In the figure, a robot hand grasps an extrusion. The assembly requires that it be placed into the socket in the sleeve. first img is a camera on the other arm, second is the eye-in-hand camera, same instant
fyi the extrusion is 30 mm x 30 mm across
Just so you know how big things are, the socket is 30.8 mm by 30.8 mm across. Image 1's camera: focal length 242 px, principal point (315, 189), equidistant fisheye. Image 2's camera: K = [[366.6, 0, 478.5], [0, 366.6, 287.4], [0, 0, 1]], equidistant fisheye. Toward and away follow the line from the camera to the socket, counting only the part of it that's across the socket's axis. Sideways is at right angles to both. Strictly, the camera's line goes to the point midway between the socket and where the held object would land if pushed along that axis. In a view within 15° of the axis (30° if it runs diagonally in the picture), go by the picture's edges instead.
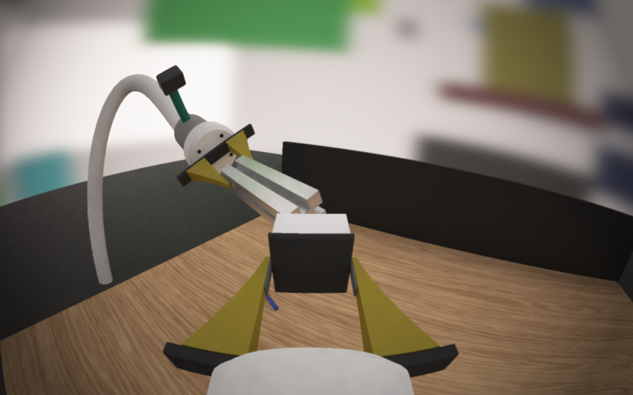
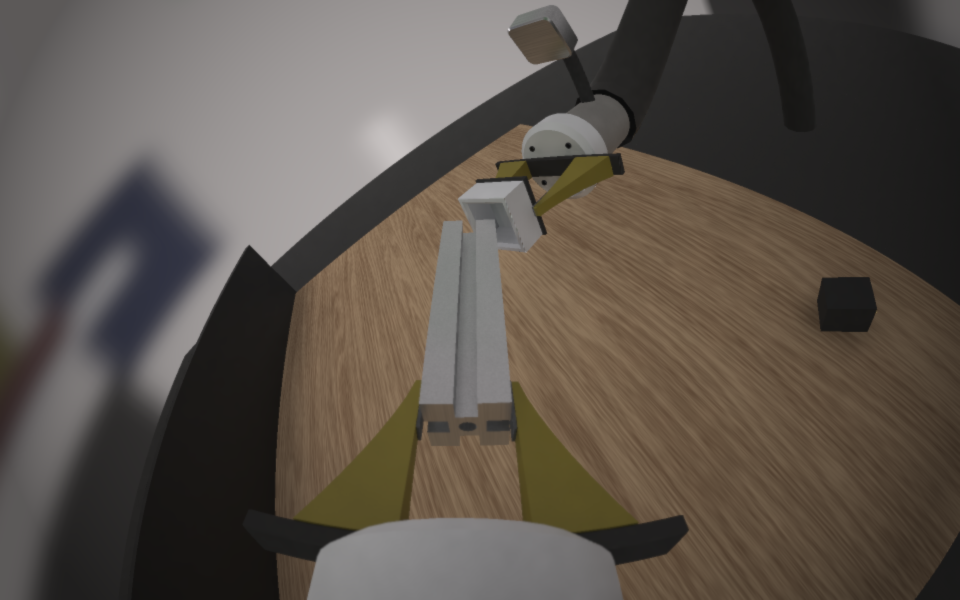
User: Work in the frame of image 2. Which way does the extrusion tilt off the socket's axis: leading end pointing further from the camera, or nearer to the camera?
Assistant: further

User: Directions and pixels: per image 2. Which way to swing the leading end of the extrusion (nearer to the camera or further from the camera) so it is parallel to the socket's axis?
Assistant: nearer
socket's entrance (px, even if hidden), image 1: (311, 241)
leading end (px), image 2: (470, 242)
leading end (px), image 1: (309, 218)
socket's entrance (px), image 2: (491, 225)
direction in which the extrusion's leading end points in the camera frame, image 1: [0.65, 0.31, -0.69]
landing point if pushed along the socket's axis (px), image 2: (491, 221)

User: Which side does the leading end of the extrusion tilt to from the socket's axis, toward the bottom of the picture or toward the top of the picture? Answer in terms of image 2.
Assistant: up

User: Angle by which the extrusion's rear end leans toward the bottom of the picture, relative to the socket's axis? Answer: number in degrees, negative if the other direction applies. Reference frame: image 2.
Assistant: 21

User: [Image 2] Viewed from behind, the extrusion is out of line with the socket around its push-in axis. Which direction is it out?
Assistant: Clockwise

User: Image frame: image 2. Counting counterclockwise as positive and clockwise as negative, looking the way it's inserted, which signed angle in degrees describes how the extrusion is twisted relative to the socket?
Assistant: -21°
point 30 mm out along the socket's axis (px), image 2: (462, 253)
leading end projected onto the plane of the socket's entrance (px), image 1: (308, 237)

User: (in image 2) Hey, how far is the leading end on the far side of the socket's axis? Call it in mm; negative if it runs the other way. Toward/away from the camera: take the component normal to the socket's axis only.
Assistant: -3

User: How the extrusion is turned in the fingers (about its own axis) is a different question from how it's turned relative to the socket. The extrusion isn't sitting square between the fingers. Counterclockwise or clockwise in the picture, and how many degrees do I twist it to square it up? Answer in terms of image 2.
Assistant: Clockwise, 4°

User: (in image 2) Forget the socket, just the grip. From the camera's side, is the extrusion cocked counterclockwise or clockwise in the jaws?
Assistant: counterclockwise
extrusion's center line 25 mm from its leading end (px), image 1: (288, 206)
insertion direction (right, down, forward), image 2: [0.59, -0.65, 0.47]
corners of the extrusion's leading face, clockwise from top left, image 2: (443, 221), (494, 219), (495, 261), (447, 263)
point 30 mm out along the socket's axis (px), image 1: (311, 216)

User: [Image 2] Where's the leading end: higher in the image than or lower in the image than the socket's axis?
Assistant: higher

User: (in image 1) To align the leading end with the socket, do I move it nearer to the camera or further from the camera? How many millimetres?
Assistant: 3 mm further

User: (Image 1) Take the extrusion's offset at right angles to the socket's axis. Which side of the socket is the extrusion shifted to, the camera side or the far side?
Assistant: The camera side, 3 mm.

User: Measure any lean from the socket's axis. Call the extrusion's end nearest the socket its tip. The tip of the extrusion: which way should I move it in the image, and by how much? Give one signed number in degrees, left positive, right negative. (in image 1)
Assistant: 40°

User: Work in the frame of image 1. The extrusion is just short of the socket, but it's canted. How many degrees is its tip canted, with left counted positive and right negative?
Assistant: -40°

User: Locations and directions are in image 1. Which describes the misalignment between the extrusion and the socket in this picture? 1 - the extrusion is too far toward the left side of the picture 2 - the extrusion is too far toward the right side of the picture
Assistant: 1
